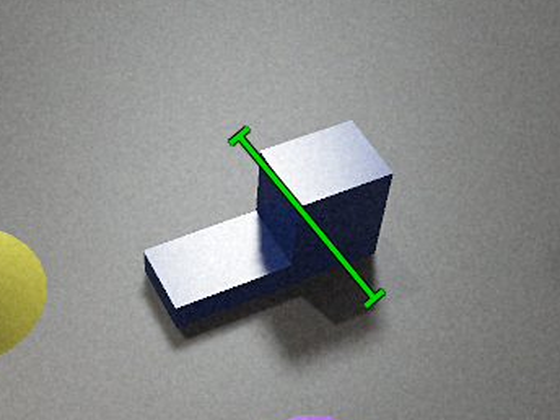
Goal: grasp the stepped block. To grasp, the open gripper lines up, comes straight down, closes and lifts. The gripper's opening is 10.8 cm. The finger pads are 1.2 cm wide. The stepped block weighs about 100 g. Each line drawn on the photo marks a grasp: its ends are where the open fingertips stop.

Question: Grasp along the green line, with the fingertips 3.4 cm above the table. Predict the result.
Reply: It's held firmly, and lifts cleanly.
